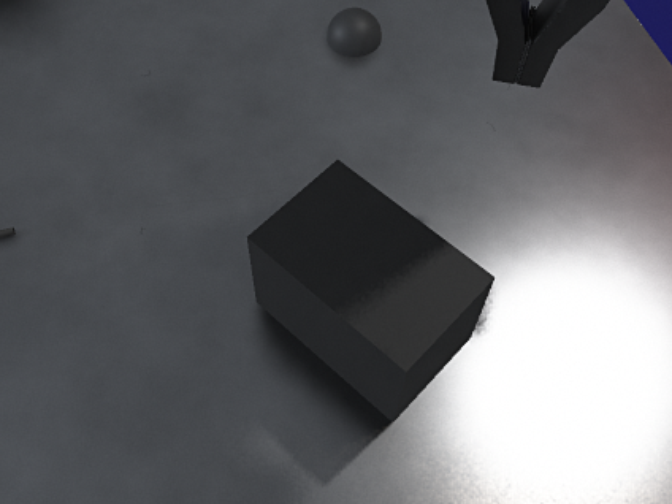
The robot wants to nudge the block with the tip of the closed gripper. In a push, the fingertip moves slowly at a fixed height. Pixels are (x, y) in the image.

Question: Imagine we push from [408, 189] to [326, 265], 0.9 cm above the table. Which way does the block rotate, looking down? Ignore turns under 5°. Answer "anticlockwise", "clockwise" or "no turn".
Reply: anticlockwise
